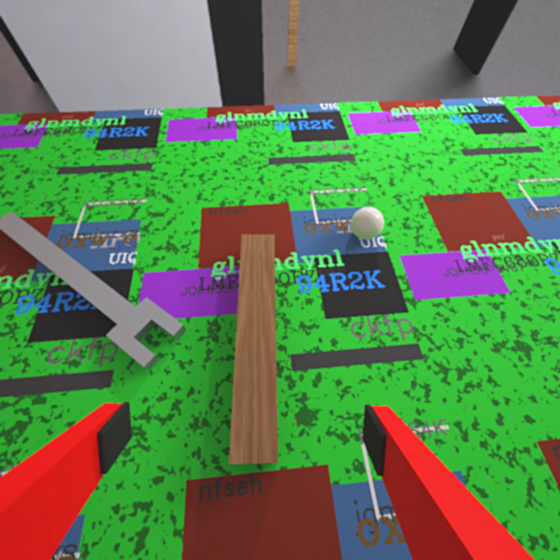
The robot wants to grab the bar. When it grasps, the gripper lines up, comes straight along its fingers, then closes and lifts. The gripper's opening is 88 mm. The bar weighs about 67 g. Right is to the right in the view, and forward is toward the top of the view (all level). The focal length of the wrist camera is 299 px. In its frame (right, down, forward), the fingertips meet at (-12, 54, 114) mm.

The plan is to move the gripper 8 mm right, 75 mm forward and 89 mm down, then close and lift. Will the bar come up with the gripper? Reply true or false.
true
